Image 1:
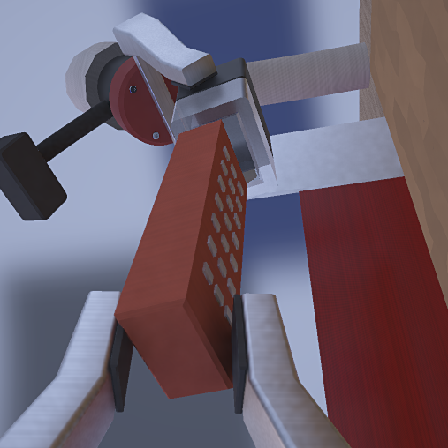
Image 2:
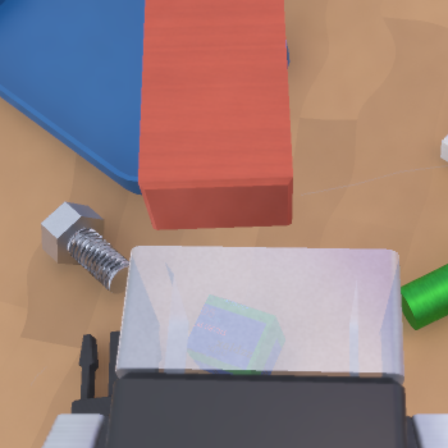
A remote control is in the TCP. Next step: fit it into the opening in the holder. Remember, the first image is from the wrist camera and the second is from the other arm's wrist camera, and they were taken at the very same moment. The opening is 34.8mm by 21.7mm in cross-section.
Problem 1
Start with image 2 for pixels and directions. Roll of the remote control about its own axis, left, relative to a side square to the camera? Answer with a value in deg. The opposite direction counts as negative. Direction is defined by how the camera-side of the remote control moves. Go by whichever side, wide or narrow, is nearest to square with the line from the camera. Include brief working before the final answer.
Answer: Across its tip, its midline runs from (151, 210) to (287, 206)
Square to the camera, that would run from (150, 208) to (287, 209)
So it's rolled about 4° left
Answer: 4
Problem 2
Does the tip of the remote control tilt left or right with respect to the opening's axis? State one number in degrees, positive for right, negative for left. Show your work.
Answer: Tip at (219, 208)
50 mm back along its center line: (217, 28)
If it were straight, that would be at (232, 36)
The difference has a component of 14.6 px left
At about 4.17 px/mm, that's 14.6 / 4.17 = 3.5 mm
Its tail end leans asin(3.5 / 50) = 4° that way, so its tip points right
Answer: 4
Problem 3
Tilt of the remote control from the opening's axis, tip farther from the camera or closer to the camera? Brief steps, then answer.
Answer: Tip at (219, 208)
50 mm back along its center line: (217, 28)
If it were straight, that would be at (232, 36)
The difference has a component of 6.8 px closer to the camera
At about 3.32 px/mm, that's 6.8 / 3.32 = 2.0 mm
Its tail end leans asin(2.0 / 50) = 2° that way, so its tip points farther from the camera
Answer: farther
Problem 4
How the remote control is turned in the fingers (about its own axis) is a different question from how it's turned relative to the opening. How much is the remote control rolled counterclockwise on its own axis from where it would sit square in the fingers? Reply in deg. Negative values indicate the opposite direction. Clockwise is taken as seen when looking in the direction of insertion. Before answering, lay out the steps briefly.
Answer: Across its tip, its midline runs from (151, 210) to (287, 206)
Square in the fingers, that would run from (160, 224) to (282, 191)
So it's rolled about 23° counterclockwise
Answer: 23
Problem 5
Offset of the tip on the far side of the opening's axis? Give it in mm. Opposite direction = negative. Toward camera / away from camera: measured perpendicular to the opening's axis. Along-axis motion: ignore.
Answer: -0.3
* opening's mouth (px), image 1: (226, 157)
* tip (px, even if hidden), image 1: (214, 159)
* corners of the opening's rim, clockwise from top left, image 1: (190, 132), (236, 116), (259, 180), (217, 194)
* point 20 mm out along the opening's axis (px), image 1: (226, 179)
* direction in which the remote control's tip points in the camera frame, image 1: [0.10, -0.57, 0.81]
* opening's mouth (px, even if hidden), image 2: (267, 294)
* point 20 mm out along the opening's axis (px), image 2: (270, 212)
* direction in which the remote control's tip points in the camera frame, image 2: [0.04, 0.93, -0.36]
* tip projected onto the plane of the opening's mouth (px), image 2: (213, 290)
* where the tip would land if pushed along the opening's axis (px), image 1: (215, 137)
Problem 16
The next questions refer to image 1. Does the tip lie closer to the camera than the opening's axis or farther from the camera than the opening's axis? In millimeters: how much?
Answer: closer, 9.8 mm
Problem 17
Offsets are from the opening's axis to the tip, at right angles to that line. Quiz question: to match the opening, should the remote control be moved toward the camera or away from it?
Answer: Away from it
